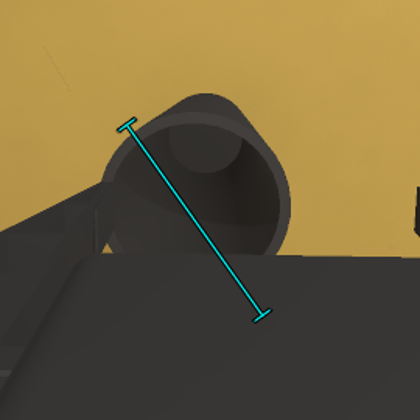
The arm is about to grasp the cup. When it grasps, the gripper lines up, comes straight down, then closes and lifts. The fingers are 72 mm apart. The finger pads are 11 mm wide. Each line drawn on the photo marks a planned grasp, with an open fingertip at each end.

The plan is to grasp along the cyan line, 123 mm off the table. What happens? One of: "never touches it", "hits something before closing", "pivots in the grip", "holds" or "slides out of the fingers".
never touches it
